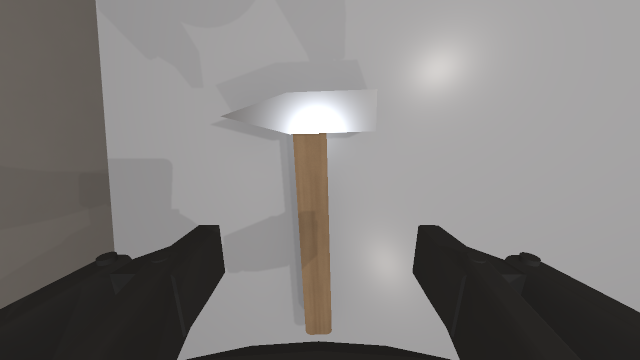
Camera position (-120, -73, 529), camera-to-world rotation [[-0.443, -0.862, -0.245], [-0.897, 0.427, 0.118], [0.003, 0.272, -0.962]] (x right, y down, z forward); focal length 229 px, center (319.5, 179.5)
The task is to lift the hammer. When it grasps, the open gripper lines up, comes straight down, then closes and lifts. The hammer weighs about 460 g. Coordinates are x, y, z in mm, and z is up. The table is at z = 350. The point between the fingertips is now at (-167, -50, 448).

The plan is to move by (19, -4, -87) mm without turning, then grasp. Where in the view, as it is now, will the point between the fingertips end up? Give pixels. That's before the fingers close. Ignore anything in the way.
(312, 162)

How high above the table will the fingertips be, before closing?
11 mm

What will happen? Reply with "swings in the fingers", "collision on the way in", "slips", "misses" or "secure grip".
secure grip

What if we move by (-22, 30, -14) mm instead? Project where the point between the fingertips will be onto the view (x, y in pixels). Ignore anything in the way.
(284, 291)

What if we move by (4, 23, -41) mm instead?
(281, 219)

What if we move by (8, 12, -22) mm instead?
(289, 221)

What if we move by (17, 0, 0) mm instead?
(299, 215)
